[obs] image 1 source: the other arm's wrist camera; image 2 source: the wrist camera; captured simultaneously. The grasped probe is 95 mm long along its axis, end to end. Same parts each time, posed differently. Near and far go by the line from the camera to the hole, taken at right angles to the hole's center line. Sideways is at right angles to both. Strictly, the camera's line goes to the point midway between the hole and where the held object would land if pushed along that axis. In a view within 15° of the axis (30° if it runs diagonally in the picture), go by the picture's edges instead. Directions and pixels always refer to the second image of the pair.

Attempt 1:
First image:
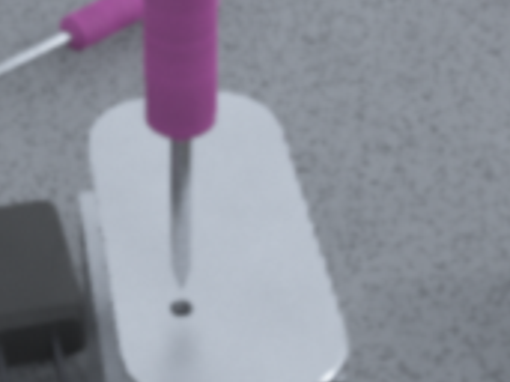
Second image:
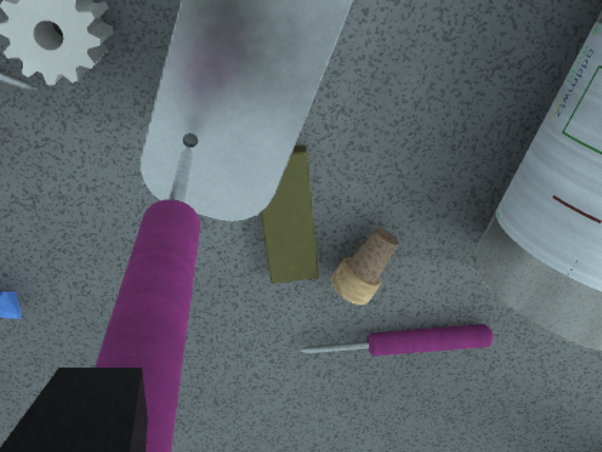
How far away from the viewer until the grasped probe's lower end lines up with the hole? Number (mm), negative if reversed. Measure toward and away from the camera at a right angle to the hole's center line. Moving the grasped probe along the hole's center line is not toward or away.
0.0
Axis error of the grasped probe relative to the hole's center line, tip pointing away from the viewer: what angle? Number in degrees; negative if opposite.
0

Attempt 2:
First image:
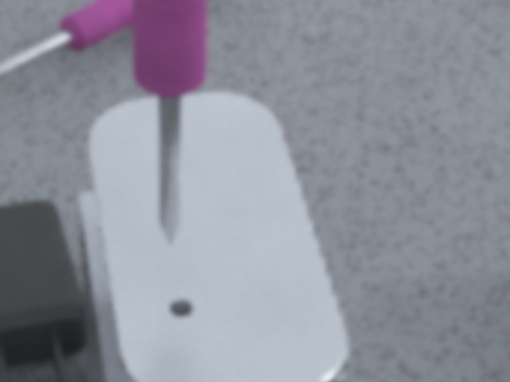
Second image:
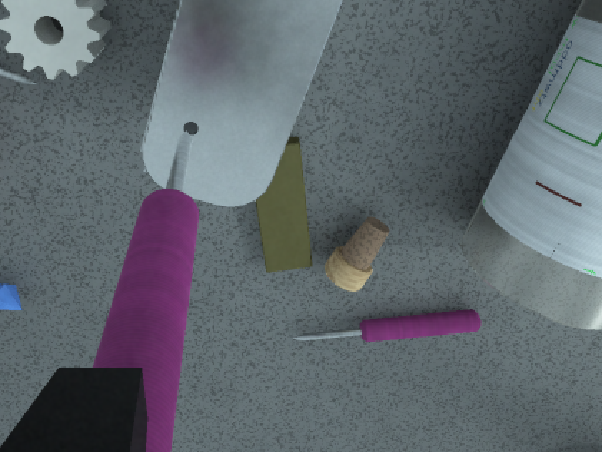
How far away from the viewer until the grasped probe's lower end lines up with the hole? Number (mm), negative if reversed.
+3.7
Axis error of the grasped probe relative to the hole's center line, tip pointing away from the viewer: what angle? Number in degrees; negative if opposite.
-3

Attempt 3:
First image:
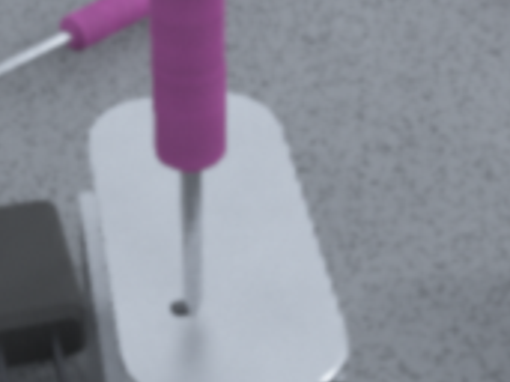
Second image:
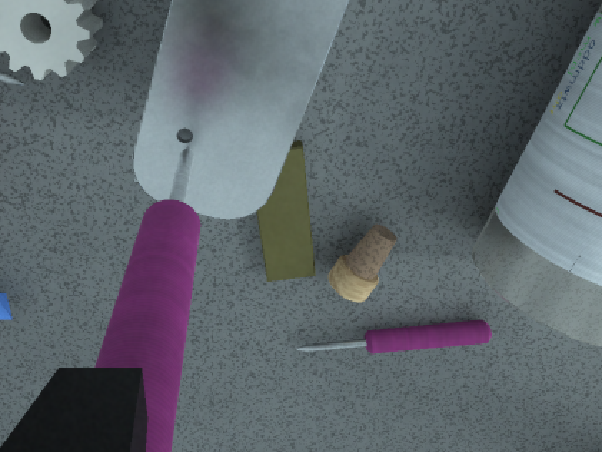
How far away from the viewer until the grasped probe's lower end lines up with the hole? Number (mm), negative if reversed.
-2.8
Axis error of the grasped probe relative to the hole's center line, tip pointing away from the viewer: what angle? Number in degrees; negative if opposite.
0

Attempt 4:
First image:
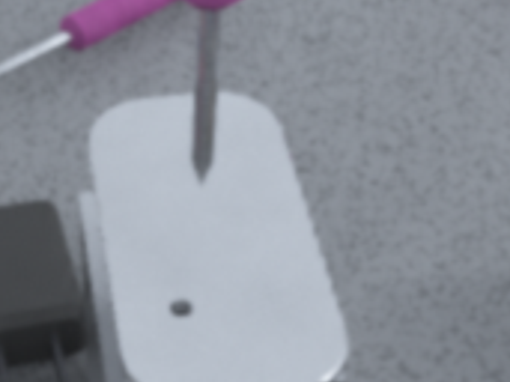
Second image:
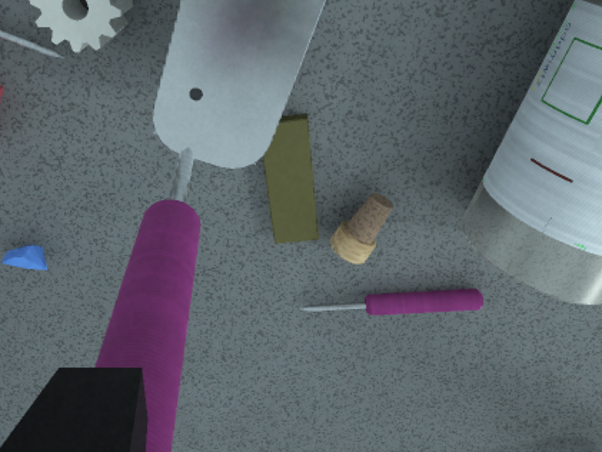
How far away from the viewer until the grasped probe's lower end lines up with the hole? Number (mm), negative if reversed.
-3.1
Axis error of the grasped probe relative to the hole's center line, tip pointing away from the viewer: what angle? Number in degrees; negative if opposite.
+2
